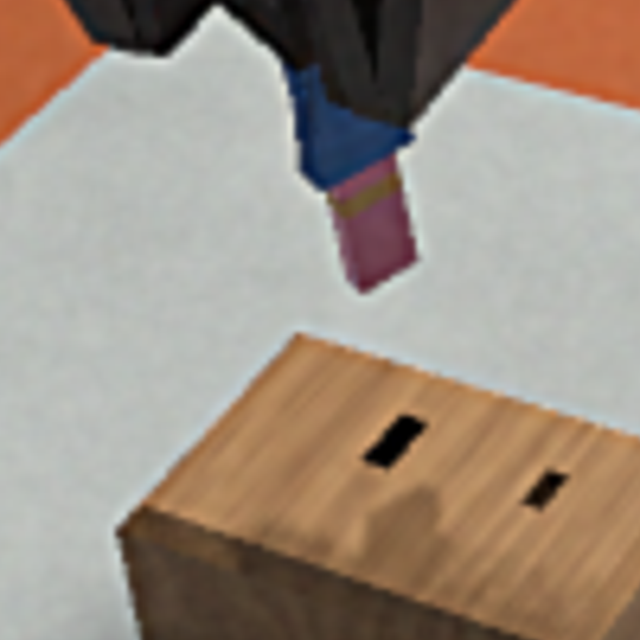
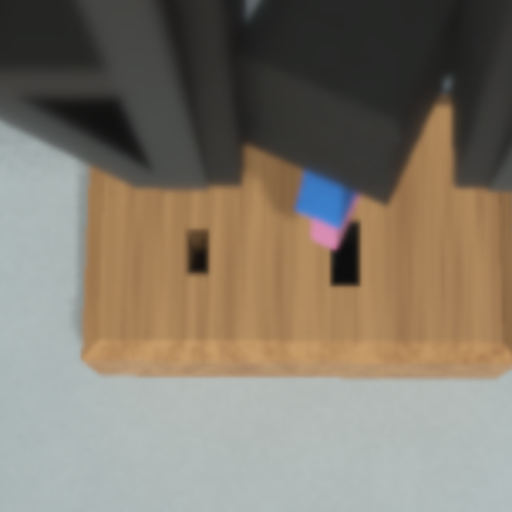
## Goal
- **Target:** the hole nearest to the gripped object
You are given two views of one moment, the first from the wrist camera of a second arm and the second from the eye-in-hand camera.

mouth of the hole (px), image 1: (395, 441)
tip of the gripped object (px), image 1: (383, 272)
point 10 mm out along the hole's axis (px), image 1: (378, 336)
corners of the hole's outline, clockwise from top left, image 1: (400, 412), (430, 422), (390, 470), (359, 460)
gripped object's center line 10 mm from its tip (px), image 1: (359, 167)
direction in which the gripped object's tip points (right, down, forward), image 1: [0.14, 0.80, 0.59]
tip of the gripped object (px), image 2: (336, 216)
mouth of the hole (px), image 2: (345, 253)
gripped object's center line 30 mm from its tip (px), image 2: (349, 63)
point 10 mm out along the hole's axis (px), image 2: (350, 231)
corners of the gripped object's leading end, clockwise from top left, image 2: (338, 183), (362, 193), (335, 251), (311, 240)
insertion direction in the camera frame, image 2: [0.00, 0.24, 0.97]
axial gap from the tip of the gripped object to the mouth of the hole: 16.2 mm
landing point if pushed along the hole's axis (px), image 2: (329, 253)
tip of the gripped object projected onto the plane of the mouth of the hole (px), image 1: (410, 445)

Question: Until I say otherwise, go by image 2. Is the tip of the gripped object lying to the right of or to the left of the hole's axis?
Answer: left

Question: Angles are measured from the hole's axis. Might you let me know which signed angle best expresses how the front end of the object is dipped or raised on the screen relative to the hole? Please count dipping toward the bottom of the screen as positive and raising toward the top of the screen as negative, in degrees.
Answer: +5.5°

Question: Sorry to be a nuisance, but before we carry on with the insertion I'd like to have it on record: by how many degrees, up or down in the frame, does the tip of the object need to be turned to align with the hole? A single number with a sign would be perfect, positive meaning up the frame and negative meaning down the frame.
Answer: +5.5°

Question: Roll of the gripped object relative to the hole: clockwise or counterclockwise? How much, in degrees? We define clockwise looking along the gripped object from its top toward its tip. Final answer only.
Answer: clockwise, 24.7°

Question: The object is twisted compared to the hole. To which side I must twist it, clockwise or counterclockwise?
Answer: Counterclockwise

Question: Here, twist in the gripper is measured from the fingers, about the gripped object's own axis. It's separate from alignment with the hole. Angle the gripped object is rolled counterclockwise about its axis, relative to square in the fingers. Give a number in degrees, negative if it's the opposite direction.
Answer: -24.7
